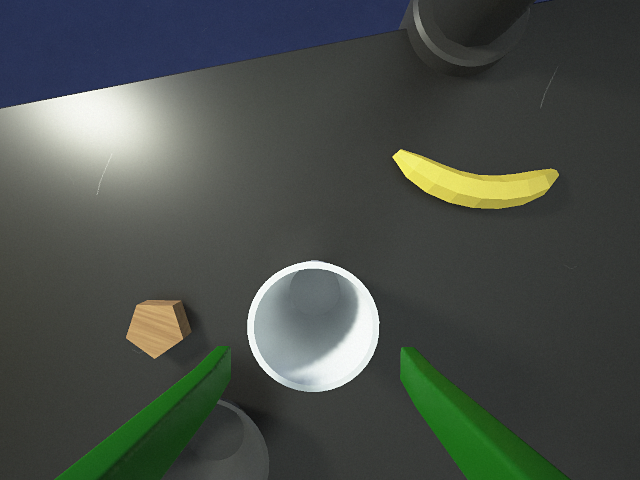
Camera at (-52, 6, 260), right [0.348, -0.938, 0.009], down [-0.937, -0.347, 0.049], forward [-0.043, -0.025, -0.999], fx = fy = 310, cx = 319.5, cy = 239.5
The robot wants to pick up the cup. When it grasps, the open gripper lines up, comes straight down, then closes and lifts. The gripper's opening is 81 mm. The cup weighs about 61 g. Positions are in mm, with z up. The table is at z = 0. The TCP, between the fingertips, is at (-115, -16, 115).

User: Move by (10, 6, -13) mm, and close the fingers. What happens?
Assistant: The fingers miss it, and close on air.

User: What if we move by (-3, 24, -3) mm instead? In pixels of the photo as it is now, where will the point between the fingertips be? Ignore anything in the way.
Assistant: (268, 349)

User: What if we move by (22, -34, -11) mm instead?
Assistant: (392, 336)

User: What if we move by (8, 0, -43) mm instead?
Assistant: (320, 320)

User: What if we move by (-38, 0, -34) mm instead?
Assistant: (294, 397)
